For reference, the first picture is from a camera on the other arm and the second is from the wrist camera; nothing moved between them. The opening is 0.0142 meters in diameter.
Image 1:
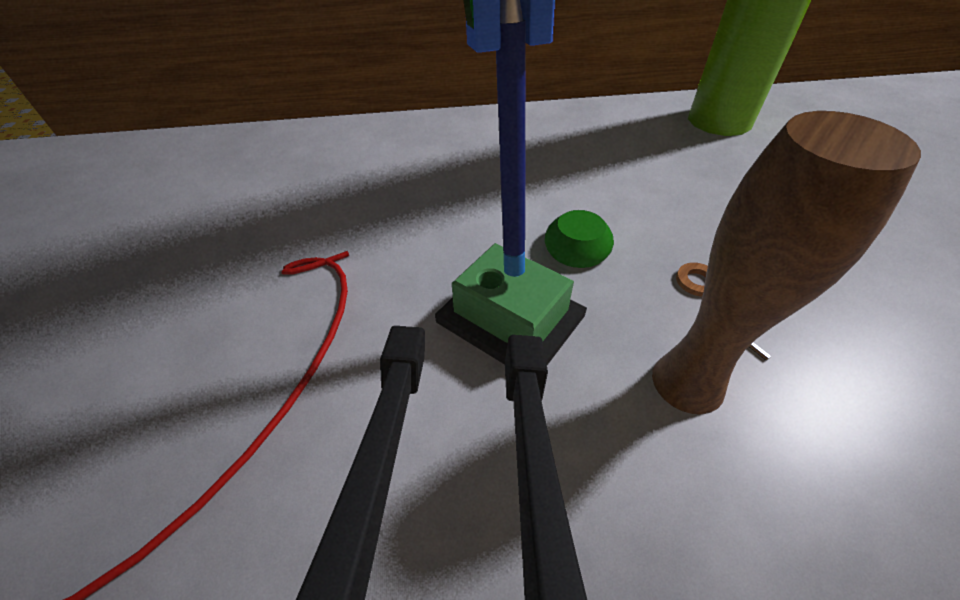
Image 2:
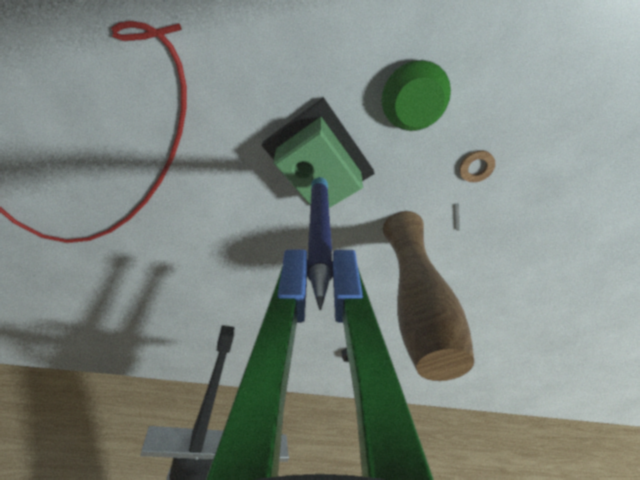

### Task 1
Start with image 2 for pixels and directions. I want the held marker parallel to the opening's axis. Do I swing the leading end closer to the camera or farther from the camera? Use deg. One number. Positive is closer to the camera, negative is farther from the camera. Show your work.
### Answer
If it were straight, the held marker would be seen about 29° from end-on
It's seen about 19° from end-on
Its rear end leans 29 - 19 = 10° closer to the camera, so its leading end points farther from the camera
Final answer: 10
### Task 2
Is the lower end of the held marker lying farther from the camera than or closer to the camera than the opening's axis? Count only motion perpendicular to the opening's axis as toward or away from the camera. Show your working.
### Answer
Image 2: leading end at (319, 184), opening at (303, 170)
Image 1: leading end at (514, 271), opening at (490, 278)
Let g be the gap along the axis, d the offset away from image 2's camera, and s the offset to the right in image 2
s ≈ 12.6 mm
In image 2 it looks 8.9 mm out along the axis: 0.46 g + 0.89 d - 0.04 s = 8.9
In image 1 it looks 3.9 mm out along the axis: 0.69 g - 0.7 d + 0.18 s = 3.9
Solving: g = 8.6 mm, d = 6.1 mm
Final answer: farther
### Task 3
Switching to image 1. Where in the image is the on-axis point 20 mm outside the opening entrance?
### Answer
(490, 253)
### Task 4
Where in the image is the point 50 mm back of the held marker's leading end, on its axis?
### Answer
(513, 188)
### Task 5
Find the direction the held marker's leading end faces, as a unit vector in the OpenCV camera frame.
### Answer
[0.06, 0.78, 0.63]
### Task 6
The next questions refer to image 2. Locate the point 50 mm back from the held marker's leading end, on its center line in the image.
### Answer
(319, 211)
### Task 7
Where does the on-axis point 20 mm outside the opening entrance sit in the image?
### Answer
(302, 183)
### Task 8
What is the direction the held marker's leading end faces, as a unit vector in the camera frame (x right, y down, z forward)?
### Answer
[0.00, -0.47, 0.88]
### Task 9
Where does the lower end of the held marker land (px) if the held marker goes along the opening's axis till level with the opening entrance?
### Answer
(319, 178)
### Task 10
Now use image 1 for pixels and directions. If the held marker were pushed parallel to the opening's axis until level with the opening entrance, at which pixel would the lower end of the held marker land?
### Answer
(513, 281)
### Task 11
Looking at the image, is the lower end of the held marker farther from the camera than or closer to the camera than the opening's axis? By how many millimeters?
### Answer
closer, 2.3 mm
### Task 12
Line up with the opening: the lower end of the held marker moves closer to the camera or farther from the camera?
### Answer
farther
